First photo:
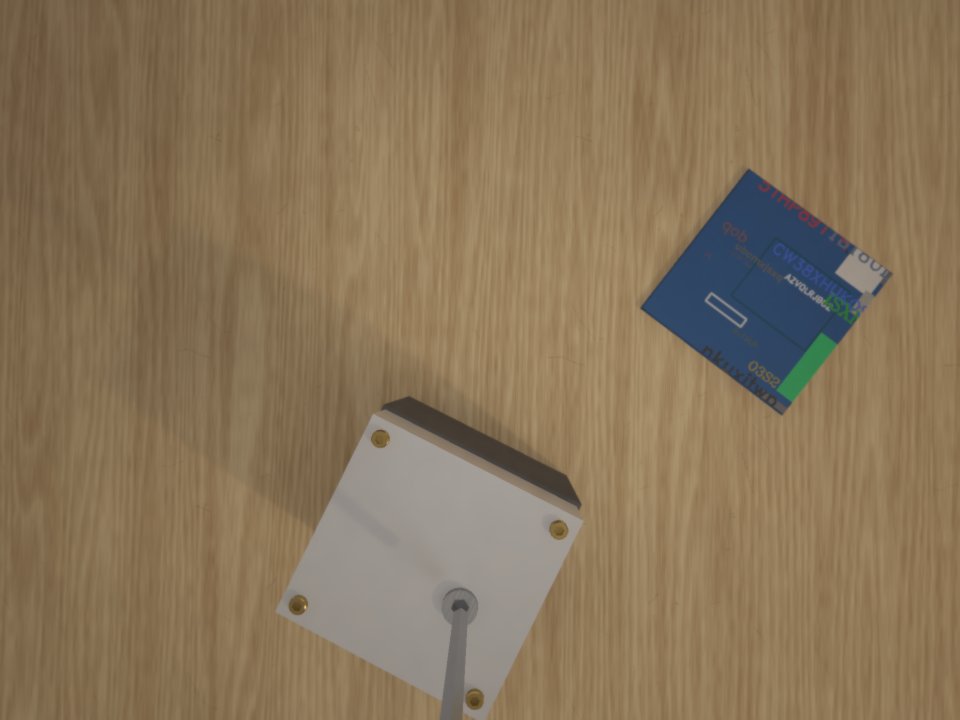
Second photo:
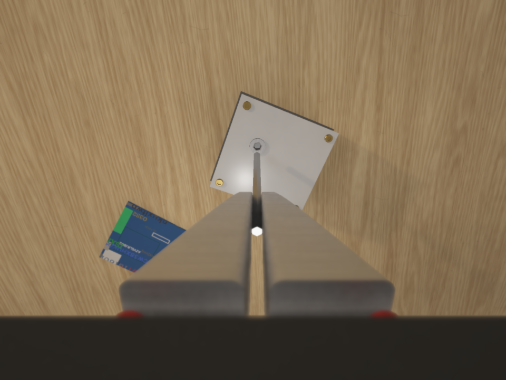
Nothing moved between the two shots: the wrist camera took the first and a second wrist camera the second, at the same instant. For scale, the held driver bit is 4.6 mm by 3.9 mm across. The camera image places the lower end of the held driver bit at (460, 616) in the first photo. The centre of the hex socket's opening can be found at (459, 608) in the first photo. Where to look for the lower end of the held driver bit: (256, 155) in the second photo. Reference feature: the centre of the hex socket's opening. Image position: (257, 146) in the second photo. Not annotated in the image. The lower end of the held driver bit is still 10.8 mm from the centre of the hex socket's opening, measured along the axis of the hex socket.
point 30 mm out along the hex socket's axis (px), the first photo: (446, 671)
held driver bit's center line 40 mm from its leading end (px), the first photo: (453, 696)
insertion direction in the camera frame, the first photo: [0.04, 0.02, 1.00]
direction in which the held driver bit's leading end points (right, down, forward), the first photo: [-0.02, 0.14, 0.99]
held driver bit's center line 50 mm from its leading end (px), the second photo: (256, 191)
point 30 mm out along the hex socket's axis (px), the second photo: (260, 157)
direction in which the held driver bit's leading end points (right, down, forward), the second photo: [0.00, -0.45, 0.89]
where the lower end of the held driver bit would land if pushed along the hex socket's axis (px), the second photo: (256, 151)
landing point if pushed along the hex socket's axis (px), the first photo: (464, 597)

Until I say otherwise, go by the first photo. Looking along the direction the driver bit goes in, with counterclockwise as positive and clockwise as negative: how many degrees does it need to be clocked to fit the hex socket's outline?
-21°

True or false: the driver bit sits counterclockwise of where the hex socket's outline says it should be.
True.

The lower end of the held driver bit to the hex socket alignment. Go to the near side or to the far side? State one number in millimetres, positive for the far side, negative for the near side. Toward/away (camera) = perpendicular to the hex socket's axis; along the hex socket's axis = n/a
3.4

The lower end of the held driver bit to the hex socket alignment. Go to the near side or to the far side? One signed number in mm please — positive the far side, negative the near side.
3.4

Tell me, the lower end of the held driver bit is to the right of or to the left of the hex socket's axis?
right

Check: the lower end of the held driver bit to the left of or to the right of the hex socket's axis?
right

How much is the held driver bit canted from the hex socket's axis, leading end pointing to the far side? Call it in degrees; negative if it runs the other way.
7

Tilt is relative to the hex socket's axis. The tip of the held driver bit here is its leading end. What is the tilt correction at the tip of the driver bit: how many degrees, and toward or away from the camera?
7° toward the camera
